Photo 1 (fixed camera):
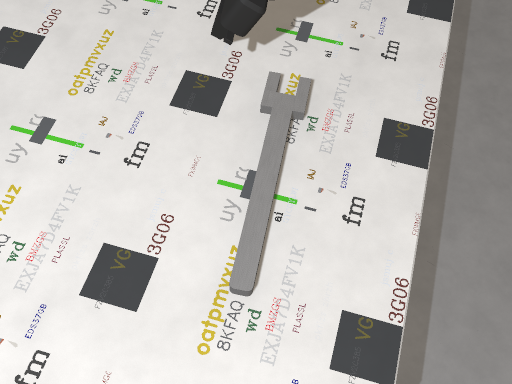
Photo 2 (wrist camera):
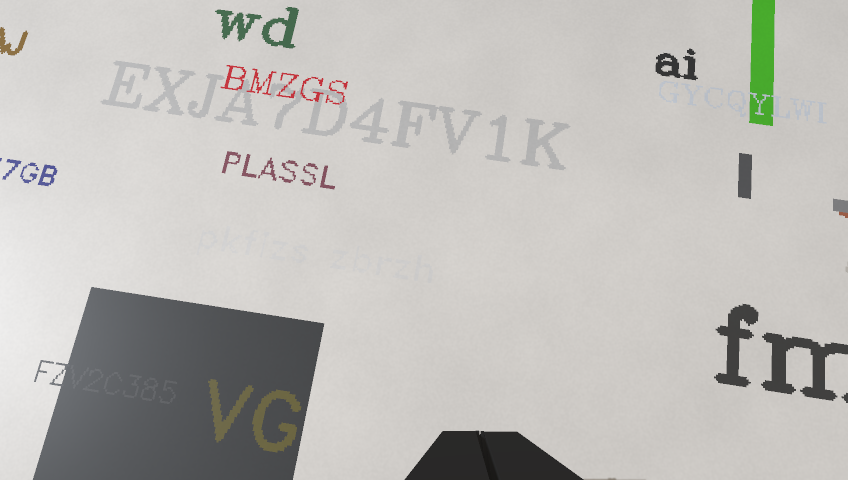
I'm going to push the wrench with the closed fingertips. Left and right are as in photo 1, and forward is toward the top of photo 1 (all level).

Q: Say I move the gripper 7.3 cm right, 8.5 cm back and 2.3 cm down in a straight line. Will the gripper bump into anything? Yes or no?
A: Yes
